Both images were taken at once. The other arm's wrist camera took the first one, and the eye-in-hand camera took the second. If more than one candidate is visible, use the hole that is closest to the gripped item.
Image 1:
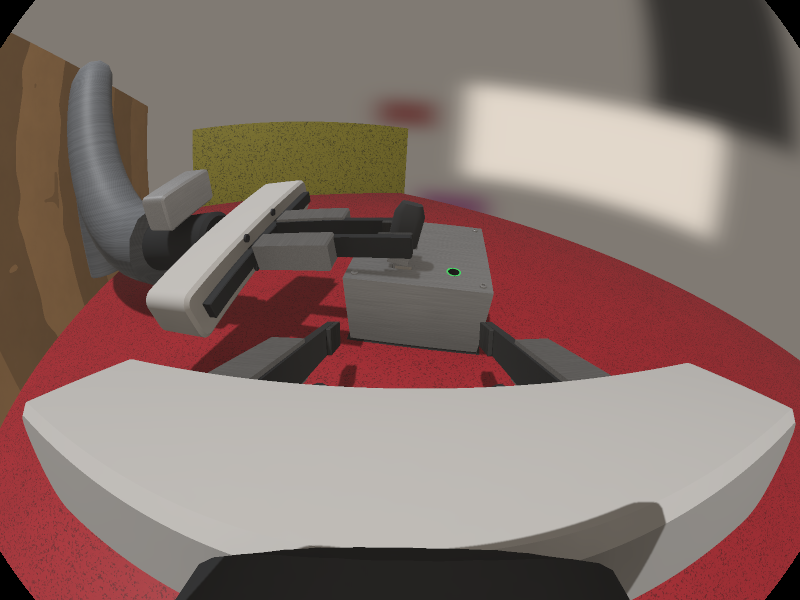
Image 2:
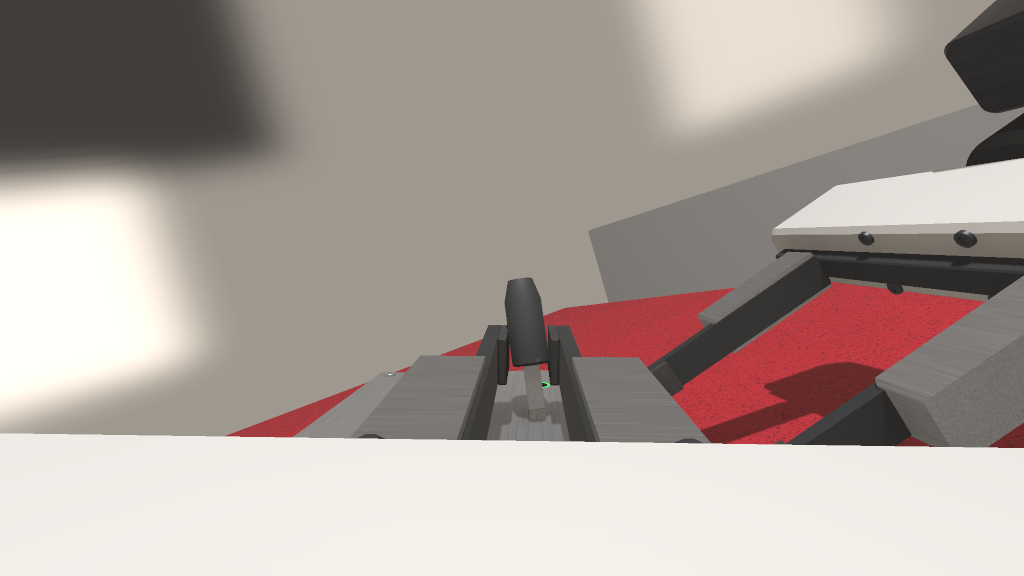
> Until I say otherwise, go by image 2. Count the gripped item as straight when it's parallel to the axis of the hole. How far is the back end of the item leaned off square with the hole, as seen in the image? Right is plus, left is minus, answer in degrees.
-6°
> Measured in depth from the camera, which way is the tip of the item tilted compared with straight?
Toward the camera
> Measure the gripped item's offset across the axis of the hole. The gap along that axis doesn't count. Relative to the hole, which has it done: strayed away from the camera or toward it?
toward
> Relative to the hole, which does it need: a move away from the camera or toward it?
away
